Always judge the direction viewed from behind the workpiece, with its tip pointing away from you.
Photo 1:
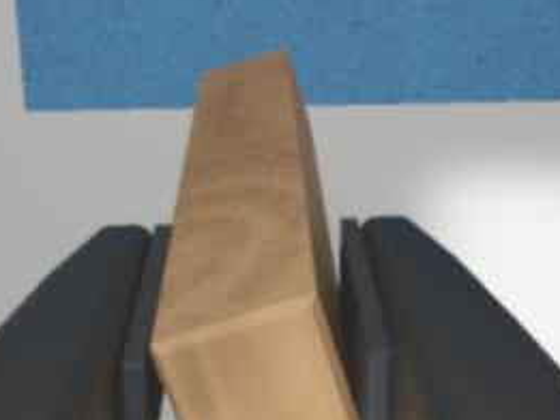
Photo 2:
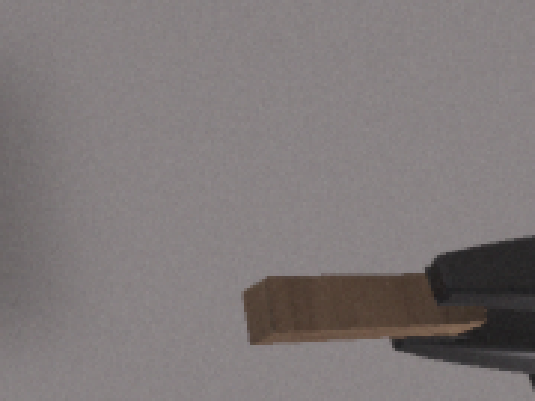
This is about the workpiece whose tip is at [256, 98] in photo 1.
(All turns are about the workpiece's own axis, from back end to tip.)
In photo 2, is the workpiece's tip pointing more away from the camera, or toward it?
Toward

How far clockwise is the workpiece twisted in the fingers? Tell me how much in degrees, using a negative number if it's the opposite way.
-17

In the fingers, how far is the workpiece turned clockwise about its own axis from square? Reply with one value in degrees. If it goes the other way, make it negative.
-17
